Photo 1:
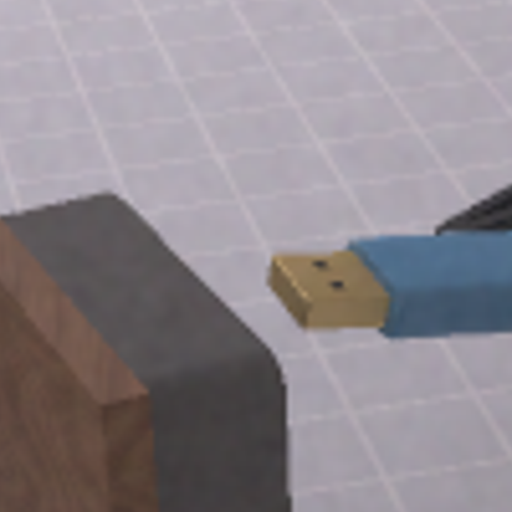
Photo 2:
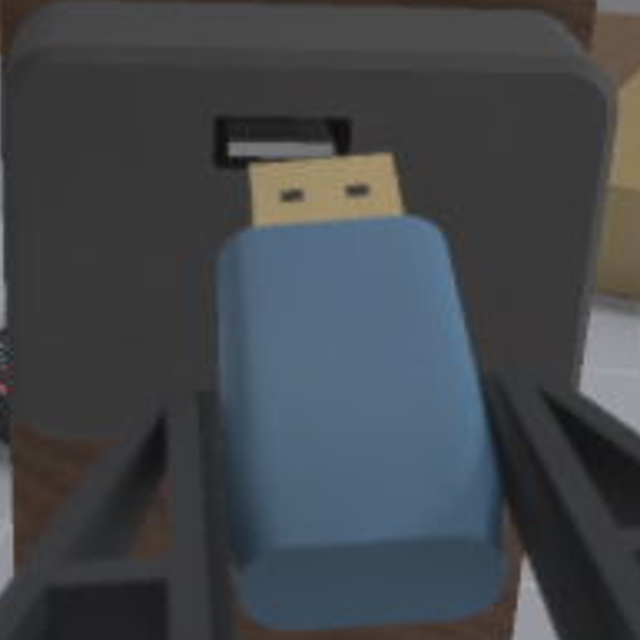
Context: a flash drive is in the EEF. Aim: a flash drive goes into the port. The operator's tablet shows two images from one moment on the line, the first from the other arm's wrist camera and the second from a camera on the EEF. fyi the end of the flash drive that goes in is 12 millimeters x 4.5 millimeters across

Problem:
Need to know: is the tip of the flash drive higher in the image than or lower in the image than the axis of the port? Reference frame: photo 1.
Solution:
Higher

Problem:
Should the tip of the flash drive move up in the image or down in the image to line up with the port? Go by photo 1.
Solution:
Down

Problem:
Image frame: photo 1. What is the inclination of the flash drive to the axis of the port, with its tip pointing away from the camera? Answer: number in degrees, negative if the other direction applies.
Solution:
-5

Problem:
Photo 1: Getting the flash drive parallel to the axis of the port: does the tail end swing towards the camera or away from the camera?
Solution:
Towards

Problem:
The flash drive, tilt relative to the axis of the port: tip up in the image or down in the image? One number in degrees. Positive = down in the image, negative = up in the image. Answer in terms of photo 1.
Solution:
-10

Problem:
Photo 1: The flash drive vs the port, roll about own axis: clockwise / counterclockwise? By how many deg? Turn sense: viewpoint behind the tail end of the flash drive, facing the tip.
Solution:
7° counterclockwise

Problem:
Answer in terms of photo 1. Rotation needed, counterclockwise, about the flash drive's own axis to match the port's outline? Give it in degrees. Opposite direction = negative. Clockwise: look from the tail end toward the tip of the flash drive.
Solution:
-7

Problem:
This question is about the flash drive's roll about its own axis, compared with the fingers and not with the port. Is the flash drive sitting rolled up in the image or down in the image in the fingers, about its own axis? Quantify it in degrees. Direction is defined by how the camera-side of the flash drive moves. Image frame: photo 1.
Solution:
2° down

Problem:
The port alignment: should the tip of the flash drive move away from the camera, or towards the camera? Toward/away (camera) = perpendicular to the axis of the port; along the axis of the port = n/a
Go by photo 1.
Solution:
Towards

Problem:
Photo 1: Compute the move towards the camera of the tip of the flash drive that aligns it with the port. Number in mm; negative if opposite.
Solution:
1.6
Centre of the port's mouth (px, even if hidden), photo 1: (204, 329)
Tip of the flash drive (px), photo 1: (286, 292)
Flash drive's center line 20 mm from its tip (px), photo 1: (422, 285)
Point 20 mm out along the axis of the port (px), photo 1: (346, 293)
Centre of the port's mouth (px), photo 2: (282, 143)
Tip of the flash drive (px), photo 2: (321, 180)
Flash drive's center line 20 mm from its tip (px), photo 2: (338, 319)
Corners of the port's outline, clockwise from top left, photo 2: (214, 115), (352, 118), (348, 171), (212, 168)
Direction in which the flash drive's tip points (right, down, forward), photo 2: [-0.02, -0.60, 0.80]
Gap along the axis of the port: 12.6 mm
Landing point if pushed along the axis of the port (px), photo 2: (308, 134)
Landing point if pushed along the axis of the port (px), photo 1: (196, 315)
